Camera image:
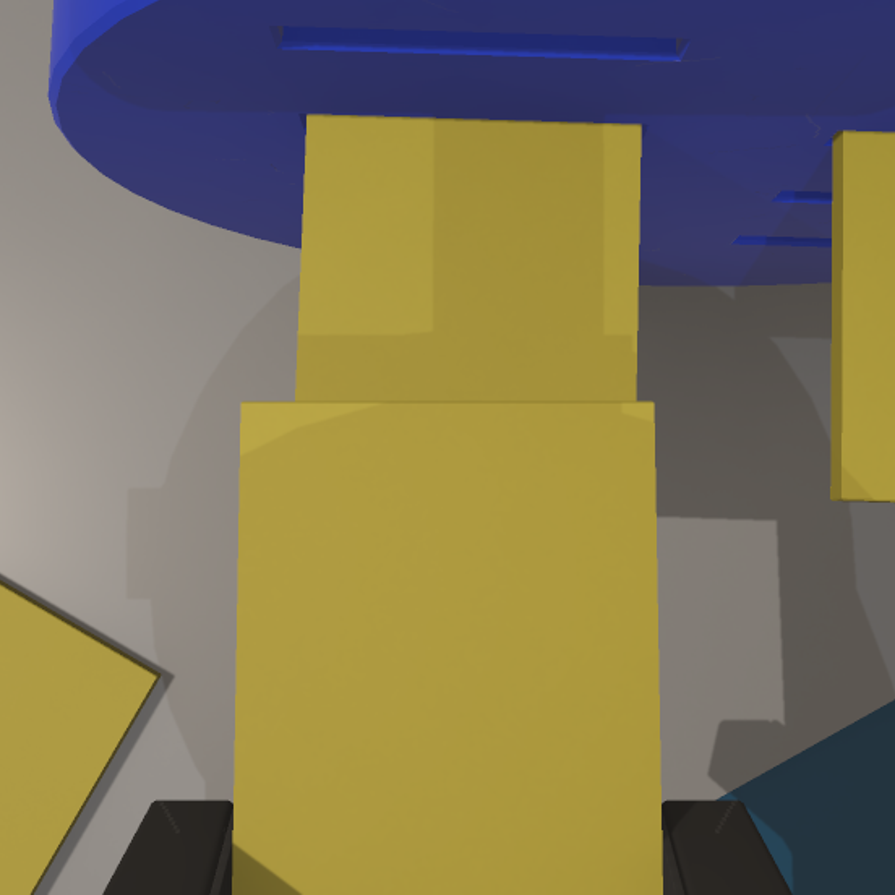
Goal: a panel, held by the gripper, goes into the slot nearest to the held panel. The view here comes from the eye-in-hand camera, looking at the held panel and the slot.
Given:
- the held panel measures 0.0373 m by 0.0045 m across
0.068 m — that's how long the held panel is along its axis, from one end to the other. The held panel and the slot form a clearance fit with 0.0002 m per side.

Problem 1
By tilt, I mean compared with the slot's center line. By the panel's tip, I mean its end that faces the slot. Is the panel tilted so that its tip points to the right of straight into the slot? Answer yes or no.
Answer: no
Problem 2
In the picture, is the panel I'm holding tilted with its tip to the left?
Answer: Yes
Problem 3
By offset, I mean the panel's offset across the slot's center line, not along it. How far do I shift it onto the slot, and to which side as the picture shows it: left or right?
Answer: 1.9 mm to the right
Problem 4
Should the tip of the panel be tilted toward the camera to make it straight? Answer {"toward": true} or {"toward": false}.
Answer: {"toward": true}
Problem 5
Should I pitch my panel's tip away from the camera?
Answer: No.
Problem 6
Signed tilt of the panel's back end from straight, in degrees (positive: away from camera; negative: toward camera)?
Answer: -1.6°
